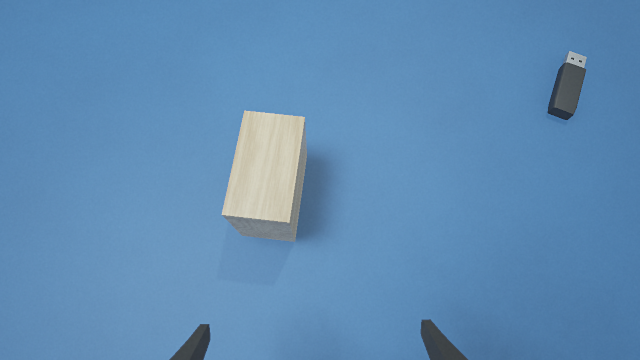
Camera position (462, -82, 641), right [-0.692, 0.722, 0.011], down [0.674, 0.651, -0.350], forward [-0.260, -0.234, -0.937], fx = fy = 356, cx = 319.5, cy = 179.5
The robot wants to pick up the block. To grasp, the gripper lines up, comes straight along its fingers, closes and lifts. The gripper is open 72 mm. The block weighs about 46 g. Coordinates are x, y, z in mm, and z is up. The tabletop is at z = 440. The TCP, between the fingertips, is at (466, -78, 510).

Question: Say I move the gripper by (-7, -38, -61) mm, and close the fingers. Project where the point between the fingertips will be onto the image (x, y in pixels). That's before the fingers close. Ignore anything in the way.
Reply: (273, 260)

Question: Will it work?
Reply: No
